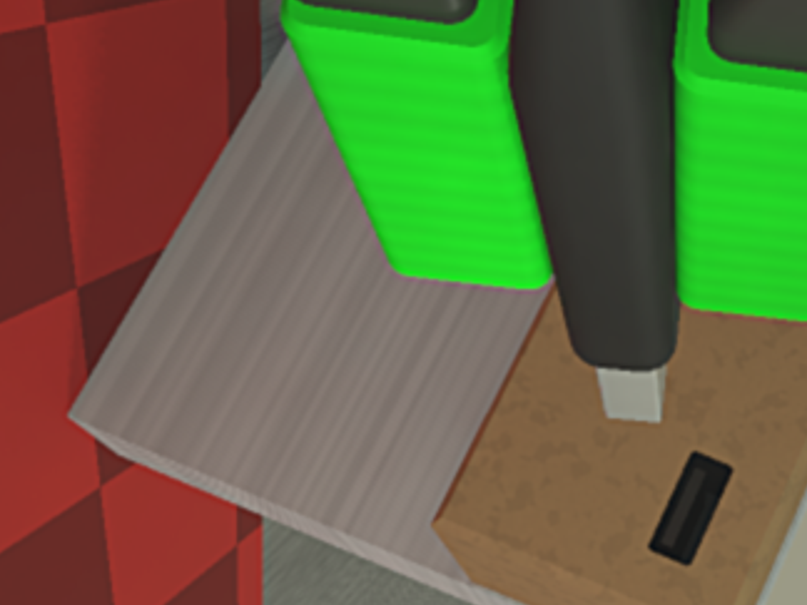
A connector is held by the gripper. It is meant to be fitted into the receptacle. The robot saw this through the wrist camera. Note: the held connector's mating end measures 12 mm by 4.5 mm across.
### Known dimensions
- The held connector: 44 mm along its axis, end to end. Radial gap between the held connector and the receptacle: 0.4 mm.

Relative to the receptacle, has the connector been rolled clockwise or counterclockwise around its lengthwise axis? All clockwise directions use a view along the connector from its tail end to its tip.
Counterclockwise
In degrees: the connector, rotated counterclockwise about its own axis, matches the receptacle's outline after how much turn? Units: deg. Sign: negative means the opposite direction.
-18.5
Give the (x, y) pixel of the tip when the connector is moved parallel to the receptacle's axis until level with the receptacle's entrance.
(654, 495)
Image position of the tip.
(639, 351)
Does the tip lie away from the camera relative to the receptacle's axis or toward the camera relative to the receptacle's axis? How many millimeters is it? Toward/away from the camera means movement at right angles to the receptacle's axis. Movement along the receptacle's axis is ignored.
Away, 2 mm
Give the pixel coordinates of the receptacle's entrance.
(691, 507)
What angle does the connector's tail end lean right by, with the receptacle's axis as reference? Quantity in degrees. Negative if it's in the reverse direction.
-0.3
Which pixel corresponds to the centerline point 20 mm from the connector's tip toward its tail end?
(623, 204)
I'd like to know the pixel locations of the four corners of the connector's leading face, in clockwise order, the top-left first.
(618, 280), (674, 286), (661, 424), (604, 418)
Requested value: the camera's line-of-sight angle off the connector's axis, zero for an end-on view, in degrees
26.6°
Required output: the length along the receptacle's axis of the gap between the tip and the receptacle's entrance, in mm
34 mm
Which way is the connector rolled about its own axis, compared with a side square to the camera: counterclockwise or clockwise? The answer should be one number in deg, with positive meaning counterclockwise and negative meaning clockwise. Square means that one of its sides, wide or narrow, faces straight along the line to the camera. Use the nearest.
-11.2
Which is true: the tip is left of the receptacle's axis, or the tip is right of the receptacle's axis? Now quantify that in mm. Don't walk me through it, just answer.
Left, 4 mm
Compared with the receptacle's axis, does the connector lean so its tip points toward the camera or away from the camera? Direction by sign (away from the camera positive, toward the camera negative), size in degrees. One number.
-0.1
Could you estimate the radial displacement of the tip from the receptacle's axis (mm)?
4 mm
